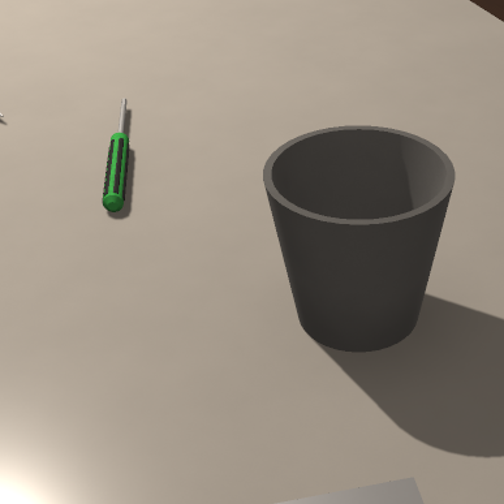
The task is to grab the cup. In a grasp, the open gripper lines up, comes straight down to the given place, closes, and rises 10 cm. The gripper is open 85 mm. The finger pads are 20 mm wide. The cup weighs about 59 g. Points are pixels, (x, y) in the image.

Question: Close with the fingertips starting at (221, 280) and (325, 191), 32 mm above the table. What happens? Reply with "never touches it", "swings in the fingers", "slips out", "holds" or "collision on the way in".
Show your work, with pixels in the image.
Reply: Way in: clear.
The fingers overlap it by 44 mm from their tips.
They meet a corner or a slope.
That's too steep for friction to hold.
Answer: slips out
